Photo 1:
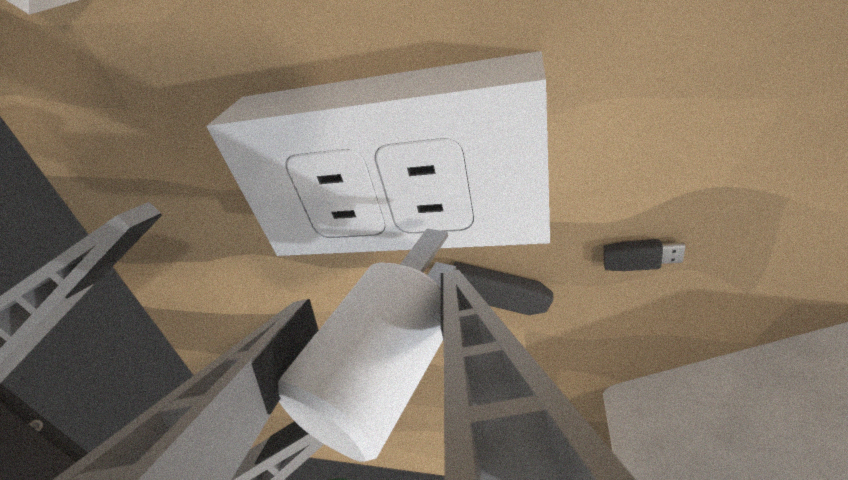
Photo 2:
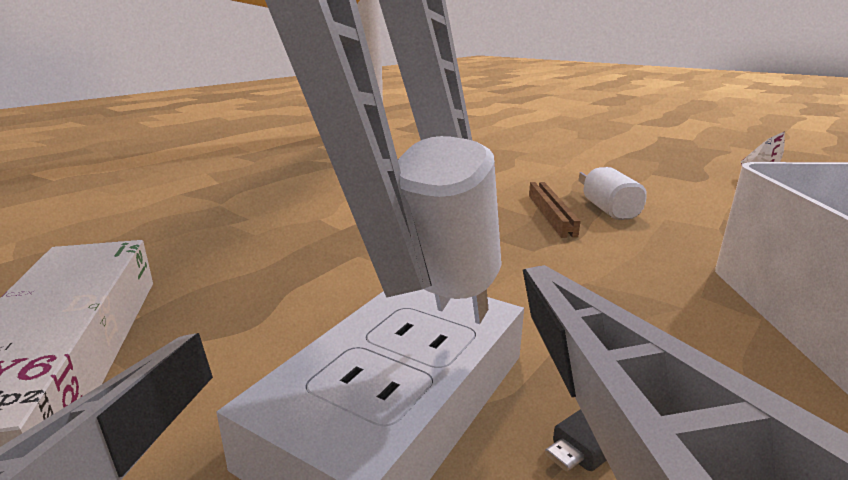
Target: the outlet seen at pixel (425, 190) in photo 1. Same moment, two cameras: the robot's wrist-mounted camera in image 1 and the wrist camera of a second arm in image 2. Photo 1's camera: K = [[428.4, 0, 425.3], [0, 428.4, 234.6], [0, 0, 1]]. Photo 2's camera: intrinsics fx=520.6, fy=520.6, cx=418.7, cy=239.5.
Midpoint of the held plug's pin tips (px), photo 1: (442, 248)
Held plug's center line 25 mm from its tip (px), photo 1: (396, 316)
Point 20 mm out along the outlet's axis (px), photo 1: (413, 235)
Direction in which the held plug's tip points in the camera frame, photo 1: [0.47, -0.63, 0.62]
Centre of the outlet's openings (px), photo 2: (421, 335)
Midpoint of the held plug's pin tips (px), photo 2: (463, 310)
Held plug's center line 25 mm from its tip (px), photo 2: (454, 250)
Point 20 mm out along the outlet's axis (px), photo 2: (421, 279)
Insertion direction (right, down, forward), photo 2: [0.00, 0.91, 0.40]
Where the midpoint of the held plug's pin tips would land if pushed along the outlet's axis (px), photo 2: (461, 340)
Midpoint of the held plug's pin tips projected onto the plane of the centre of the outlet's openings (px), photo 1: (447, 224)
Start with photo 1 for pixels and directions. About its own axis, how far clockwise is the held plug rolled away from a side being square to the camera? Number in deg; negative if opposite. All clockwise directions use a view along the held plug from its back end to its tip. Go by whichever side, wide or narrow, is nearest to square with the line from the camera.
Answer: -35
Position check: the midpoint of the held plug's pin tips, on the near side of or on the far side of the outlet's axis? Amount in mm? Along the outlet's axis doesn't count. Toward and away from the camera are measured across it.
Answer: 10 mm to the far side
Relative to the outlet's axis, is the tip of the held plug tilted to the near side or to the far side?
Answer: Near side
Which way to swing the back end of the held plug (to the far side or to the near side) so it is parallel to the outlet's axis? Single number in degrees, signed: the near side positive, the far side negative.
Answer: 9
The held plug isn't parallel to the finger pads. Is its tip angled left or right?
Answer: Right
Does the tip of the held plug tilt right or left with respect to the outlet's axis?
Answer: Right
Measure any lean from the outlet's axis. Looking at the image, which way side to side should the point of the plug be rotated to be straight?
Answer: Left
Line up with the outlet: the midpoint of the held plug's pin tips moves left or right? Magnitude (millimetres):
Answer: 8 mm left
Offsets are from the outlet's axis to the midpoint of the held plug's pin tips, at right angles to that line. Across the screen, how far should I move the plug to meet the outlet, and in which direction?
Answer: 8 mm to the left
